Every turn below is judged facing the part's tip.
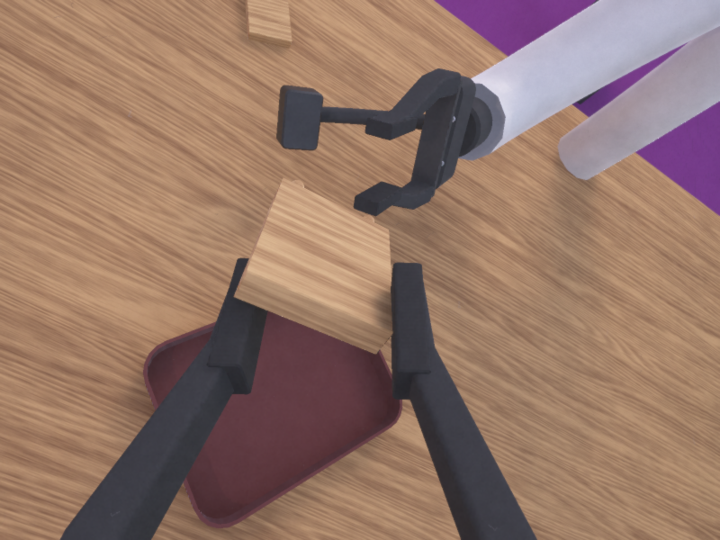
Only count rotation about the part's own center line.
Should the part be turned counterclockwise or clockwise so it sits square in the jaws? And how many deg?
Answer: 28° clockwise
